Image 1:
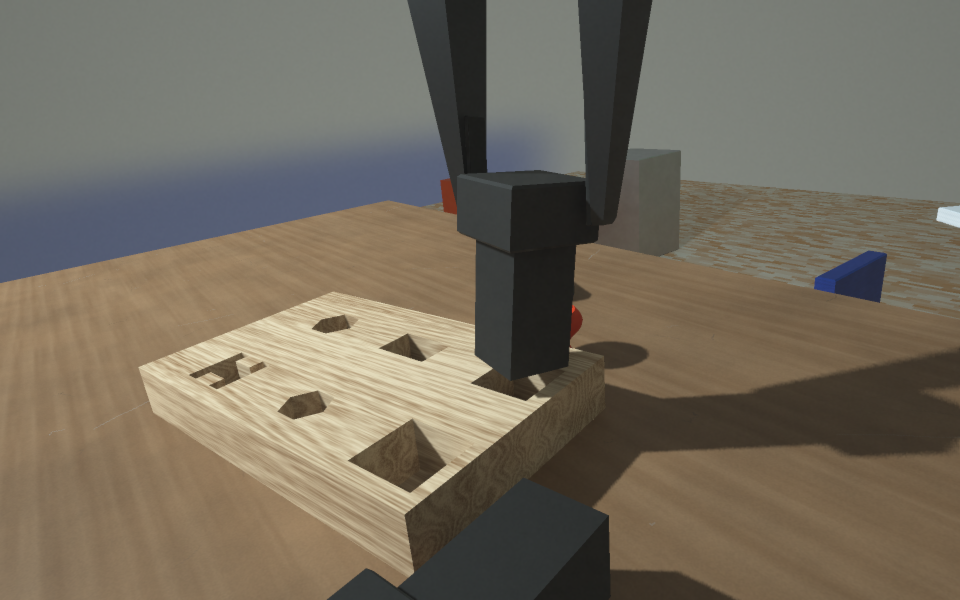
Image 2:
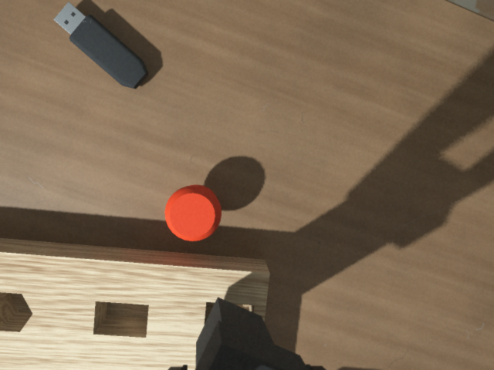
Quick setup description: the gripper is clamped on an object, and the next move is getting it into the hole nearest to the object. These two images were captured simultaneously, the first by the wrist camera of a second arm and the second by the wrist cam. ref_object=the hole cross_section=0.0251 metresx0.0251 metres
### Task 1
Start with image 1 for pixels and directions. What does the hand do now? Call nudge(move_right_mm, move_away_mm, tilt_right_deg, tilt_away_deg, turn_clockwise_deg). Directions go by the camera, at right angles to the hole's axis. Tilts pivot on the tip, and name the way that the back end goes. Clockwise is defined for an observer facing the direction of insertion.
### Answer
nudge(-1.4, -1.4, -6, -2, -20)
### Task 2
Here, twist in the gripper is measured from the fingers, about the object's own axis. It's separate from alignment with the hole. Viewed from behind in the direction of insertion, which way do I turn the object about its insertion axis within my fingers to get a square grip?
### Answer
Anticlockwise
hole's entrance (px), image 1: (518, 377)
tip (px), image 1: (520, 360)
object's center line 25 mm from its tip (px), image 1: (523, 295)
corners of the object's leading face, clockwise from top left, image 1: (474, 355), (529, 343), (568, 366), (510, 381)
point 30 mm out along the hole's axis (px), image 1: (511, 301)
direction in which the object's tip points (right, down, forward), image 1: [-0.01, 0.95, 0.32]
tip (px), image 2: (229, 328)
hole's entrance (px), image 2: (228, 326)
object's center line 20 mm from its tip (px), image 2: (232, 347)
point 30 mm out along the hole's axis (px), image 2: (229, 360)
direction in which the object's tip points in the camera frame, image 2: [-0.14, -0.01, 0.99]
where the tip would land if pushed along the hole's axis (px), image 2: (228, 323)
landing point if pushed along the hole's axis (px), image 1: (521, 375)
